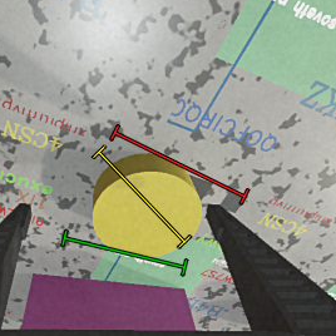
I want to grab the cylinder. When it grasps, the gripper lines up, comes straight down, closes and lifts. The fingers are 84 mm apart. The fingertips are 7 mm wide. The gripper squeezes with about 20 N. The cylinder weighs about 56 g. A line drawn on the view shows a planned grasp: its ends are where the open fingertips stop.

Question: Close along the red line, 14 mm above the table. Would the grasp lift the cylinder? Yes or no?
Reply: No
